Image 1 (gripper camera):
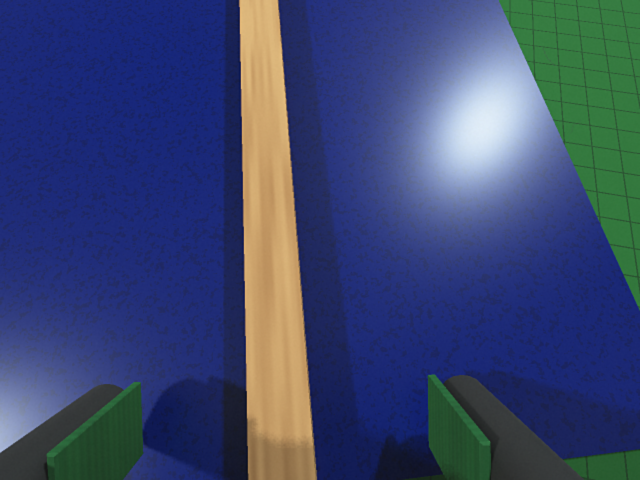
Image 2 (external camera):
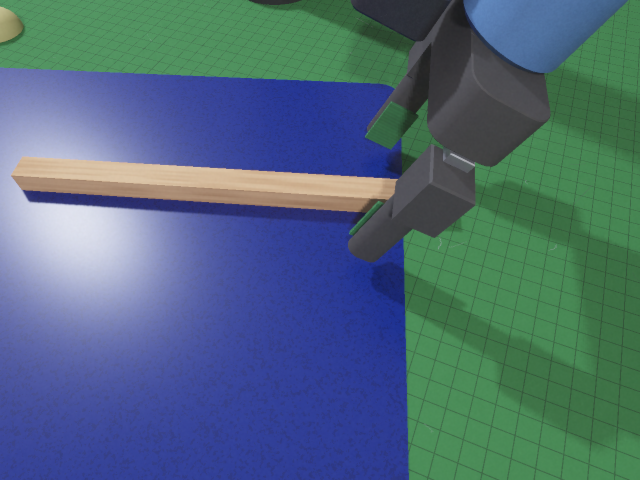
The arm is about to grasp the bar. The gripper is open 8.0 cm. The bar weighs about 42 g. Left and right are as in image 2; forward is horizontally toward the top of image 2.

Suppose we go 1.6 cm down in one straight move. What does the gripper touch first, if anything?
The table
